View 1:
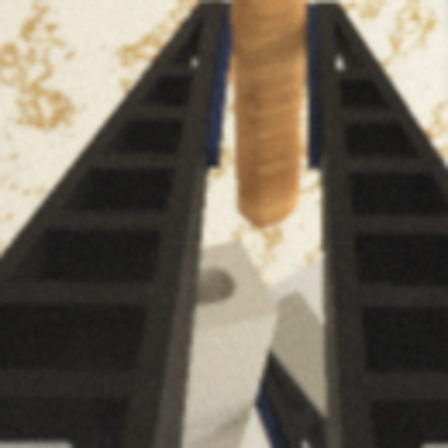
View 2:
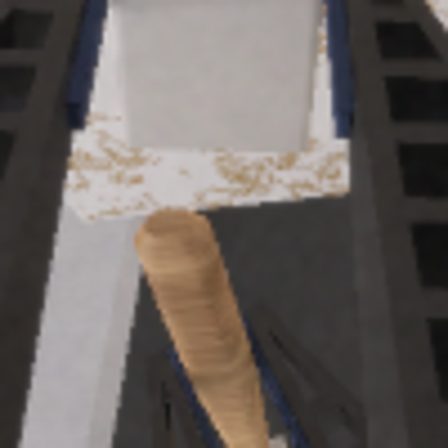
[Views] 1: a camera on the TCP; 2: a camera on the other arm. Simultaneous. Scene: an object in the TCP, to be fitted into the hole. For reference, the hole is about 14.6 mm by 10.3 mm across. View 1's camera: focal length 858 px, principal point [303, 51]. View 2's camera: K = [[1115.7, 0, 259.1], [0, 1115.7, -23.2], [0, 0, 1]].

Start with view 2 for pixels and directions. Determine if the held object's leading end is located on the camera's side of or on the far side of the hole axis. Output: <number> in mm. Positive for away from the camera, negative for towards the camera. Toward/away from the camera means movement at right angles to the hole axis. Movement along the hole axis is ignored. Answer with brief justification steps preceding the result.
View 2: leading end at [167, 222], hole at [217, 90]
View 1: leading end at [267, 217], hole at [203, 286]
Let g be the gap along the axis, d the offset away from view 2's camera, and s the offset to the right in view 2
s ≈ -8.1 mm
In view 2 it looks 21.6 mm out along the axis: 0.66 g - 0.75 d - 0.03 s = 21.6
In view 1 it looks 15.6 mm out along the axis: 0.7 g + 0.65 d - 0.3 s = 15.6
Solving: g = 24.9 mm, d = -6.6 mm
=> -6.6

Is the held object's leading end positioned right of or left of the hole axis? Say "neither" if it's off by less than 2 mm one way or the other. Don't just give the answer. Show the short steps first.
Leading end at [167, 222], hole at [217, 90]
Gap along the axis ≈ 25.0 mm
Pushed straight in, it lands at [164, 124]
Its miss has a component of 53.6 px left
Scale that way ≈ 6.65 px/mm
Offset = 53.6 / 6.65 = 8.1 mm
=> left

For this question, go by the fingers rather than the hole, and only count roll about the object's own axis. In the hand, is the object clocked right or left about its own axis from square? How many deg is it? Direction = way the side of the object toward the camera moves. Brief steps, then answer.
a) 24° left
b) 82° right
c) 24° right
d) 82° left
Across its leading end, its midline runs from [144, 224] to [191, 220]
Square in the fingers, that would run from [145, 232] to [189, 212]
So it's rolled about 24° left
=> a

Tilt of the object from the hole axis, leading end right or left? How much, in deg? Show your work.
Leading end at [167, 222]
50 mm back along its center line: [222, 371]
If it were straight, that would be at [173, 371]
The difference has a component of 49.5 px right
At about 5.16 px/mm, that's 49.5 / 5.16 = 9.6 mm
Its back end leans asin(9.6 / 50) = 11° that way, so its leading end points left
=> left, 11°
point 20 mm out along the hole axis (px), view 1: [217, 218]
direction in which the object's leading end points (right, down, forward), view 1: [-0.03, 0.82, 0.57]
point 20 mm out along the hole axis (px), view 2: [216, 170]
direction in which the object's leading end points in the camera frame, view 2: [-0.16, -0.72, -0.67]
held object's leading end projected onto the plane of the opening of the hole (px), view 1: [247, 302]

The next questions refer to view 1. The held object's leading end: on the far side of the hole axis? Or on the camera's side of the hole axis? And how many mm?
camera's side, 2.2 mm

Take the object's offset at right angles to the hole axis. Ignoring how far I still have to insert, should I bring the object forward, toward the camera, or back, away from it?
I should bring it back.
